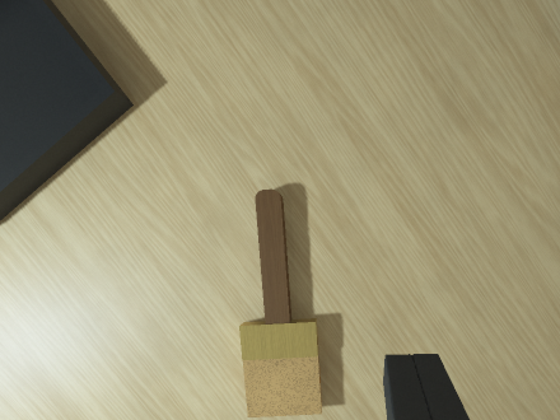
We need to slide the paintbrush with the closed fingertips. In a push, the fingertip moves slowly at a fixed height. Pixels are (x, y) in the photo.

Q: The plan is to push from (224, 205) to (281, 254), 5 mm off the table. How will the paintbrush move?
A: It slides, and turns clockwise by about 15° (seen from above).
